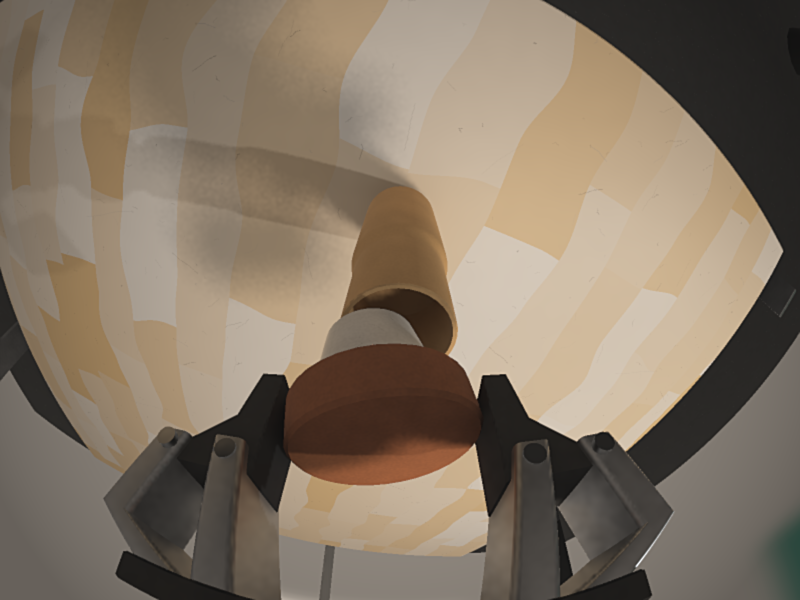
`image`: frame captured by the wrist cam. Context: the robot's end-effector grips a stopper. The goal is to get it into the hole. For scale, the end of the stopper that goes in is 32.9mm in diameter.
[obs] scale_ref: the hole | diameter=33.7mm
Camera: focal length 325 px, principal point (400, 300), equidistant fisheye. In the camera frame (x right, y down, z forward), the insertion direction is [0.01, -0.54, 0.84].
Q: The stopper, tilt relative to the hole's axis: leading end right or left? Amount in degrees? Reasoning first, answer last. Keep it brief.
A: Leading end at (370, 343)
30 mm back along its center line: (383, 431)
If it were straight, that would be at (360, 426)
The difference has a component of 22.8 px right
At about 4.3 px/mm, that's 22.8 / 4.3 = 5.3 mm
Its tail end leans asin(5.3 / 30) = 10° that way, so its leading end points left
Answer: left, 10 degrees
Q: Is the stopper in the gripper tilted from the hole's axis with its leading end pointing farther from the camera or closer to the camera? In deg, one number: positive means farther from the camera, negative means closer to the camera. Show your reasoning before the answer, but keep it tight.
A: If it were straight, the stopper would be seen about 40° from end-on
It's seen about 45° from end-on
Its tail end leans 45 - 40 = 5° farther from the camera, so its leading end points closer to the camera
Answer: -5
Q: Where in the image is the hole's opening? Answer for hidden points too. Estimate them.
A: (398, 335)
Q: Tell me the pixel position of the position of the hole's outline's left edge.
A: (343, 331)
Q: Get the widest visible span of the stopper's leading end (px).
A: 88 px
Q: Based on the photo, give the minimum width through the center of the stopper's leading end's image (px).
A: 62 px
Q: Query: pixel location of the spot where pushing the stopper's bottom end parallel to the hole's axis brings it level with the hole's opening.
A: (371, 334)
